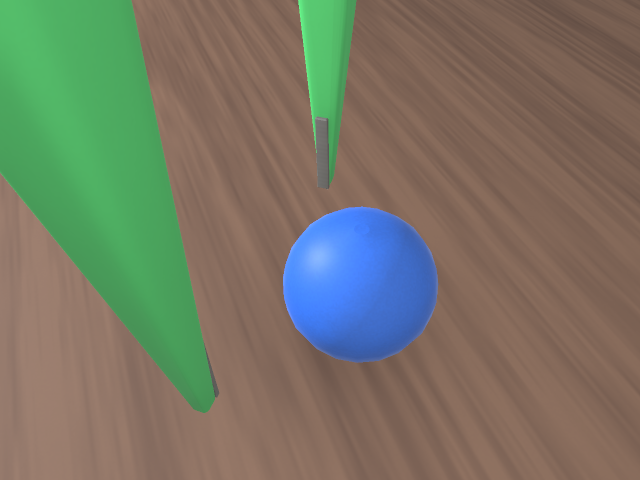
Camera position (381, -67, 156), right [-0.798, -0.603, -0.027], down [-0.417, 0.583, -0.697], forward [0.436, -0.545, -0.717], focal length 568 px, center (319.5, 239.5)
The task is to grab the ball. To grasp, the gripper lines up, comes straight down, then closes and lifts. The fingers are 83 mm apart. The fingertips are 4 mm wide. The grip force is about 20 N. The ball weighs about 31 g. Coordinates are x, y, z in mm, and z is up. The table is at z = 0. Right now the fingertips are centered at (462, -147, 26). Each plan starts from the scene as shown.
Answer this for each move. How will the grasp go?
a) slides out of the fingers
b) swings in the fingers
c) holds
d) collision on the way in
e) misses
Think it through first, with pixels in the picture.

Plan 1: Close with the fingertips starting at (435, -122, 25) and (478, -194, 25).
Open fingertips: (294, 379) and (325, 176)
Their height above the table: 25 mm
Way in: clear.
The fingers overlap it by 17 mm from their tips.
They meet a corner or a slope.
That's too steep for friction to hold.
Answer: a

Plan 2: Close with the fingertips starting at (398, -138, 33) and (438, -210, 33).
Open fingertips: (456, 397) and (449, 174)
Their height above the table: 33 mm
Way in: clear.
Between the pads: nothing. They close 4 mm to the side of it.
Answer: e
